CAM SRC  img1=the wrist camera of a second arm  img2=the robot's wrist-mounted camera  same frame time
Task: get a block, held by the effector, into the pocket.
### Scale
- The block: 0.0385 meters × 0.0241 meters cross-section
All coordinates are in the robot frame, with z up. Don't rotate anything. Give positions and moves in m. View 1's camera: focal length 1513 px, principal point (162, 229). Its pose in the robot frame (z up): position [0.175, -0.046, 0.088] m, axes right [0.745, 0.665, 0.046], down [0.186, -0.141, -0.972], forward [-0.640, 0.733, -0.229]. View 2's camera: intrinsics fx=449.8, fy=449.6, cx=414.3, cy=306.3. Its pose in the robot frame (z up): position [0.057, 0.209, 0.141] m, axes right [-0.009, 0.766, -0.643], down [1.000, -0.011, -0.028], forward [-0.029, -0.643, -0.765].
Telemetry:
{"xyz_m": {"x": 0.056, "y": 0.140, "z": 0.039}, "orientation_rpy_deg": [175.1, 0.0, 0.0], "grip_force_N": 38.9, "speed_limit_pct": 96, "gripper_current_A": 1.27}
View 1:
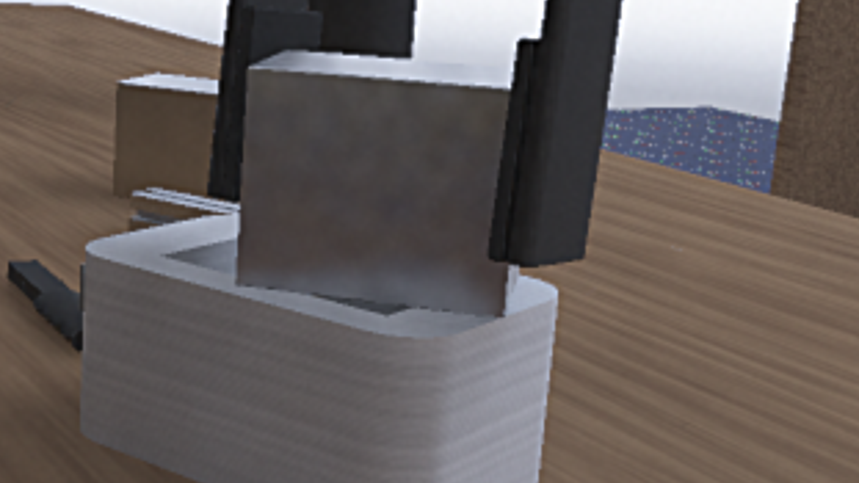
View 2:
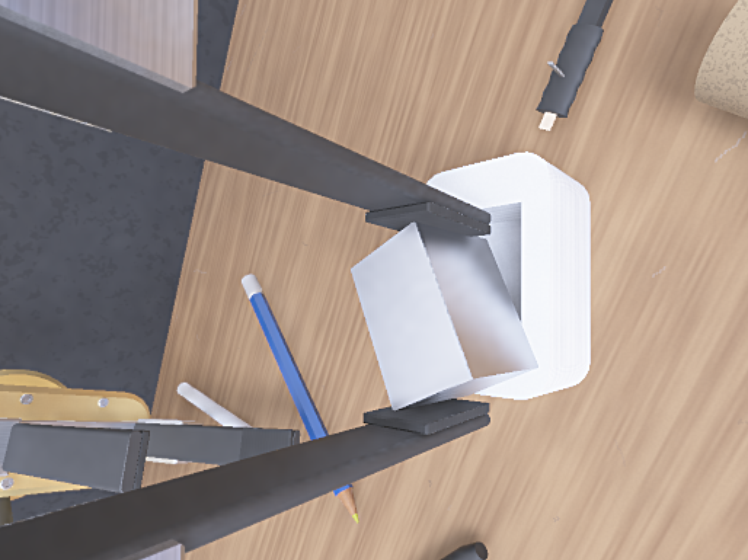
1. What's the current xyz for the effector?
{"x": 0.056, "y": 0.140, "z": 0.039}
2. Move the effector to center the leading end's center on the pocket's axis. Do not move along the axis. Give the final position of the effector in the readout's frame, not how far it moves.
{"x": 0.046, "y": 0.140, "z": 0.039}
